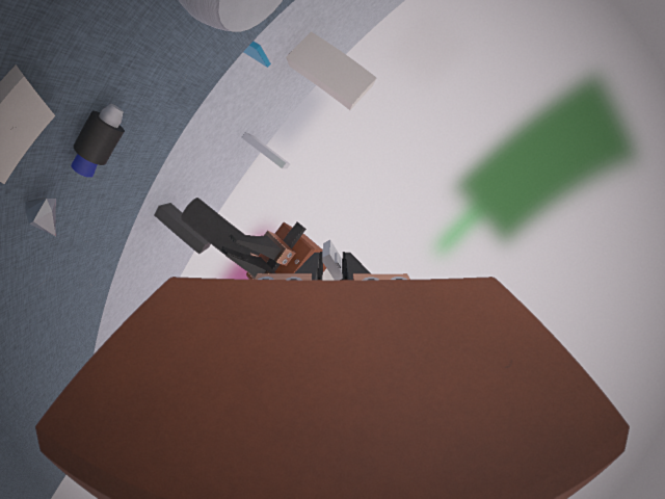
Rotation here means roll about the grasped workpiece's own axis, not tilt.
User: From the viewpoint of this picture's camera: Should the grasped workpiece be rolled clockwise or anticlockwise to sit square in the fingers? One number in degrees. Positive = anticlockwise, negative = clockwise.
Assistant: -30

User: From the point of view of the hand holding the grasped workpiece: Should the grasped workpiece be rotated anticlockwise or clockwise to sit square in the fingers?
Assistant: clockwise
